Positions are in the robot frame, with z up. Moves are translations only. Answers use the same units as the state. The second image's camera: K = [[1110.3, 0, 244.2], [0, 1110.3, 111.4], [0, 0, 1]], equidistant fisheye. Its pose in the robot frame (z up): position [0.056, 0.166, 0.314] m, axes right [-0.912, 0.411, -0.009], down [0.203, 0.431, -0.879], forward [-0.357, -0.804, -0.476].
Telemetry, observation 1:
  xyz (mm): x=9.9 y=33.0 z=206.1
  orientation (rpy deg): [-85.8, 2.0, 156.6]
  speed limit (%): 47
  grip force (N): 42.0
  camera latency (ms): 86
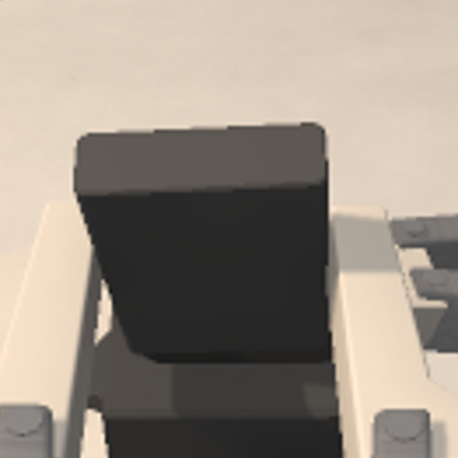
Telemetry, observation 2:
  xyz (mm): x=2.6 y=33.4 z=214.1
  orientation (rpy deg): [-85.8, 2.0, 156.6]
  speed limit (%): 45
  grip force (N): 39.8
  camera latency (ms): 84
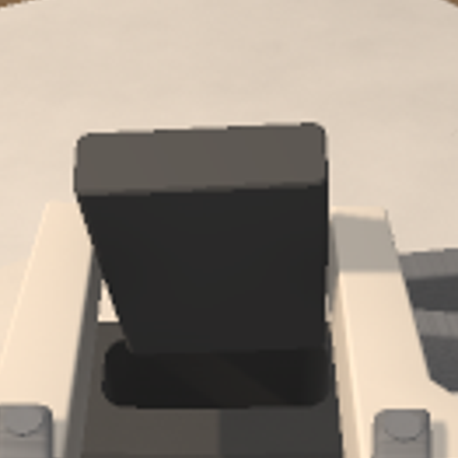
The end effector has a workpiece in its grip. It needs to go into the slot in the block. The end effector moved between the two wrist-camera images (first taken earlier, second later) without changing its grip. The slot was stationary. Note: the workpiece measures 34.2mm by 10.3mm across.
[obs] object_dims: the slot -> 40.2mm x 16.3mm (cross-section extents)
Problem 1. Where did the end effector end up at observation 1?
x=9.9 y=33.0 z=206.1
